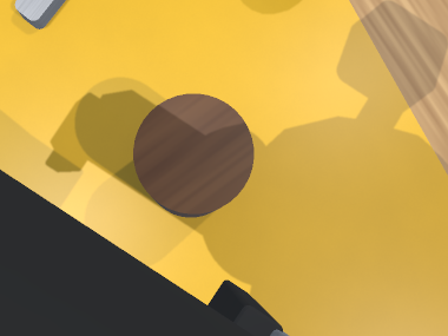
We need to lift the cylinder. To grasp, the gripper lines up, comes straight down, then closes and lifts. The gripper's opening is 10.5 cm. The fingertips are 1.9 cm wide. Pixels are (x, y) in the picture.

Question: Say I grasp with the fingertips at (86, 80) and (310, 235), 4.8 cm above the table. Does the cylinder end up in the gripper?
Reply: Yes
